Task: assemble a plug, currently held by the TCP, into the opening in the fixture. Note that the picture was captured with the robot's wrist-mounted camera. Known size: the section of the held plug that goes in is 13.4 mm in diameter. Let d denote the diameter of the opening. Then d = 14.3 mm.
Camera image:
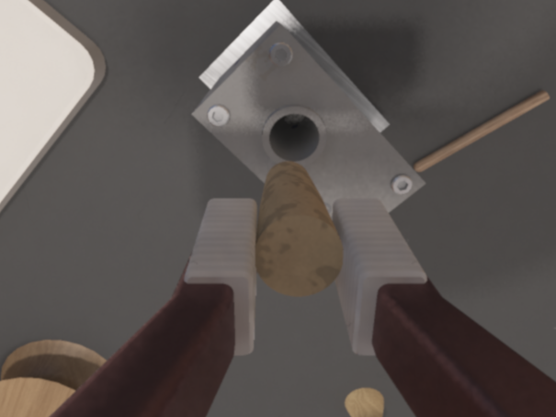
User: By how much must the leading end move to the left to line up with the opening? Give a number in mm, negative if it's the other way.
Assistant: -3.7
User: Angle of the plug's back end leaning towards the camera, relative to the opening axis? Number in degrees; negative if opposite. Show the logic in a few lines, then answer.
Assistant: If it were straight, the plug would be seen about 24° from end-on
It's seen about 19° from end-on
Its back end leans 24 - 19 = 5° nearer to the camera, so its leading end points further from the camera
=> 5
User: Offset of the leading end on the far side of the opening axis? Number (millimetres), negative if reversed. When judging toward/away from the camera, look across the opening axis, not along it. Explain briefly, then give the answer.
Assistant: Leading end at (287, 182), opening at (294, 138)
Gap along the axis ≈ 15.8 mm
Pushed straight in, it lands at (285, 160)
Its miss has a component of 20.4 px further from the camera
Scale that way ≈ 3.29 px/mm
Offset = 20.4 / 3.29 = 6.2 mm
=> 6.2
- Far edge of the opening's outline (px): (297, 161)
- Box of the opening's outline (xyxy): [269, 113, 319, 161]
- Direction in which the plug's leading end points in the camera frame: [0.00, -0.24, 0.97]
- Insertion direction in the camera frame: [0.00, -0.33, 0.94]
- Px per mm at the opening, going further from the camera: 3.4
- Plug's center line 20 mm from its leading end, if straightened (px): (292, 222)
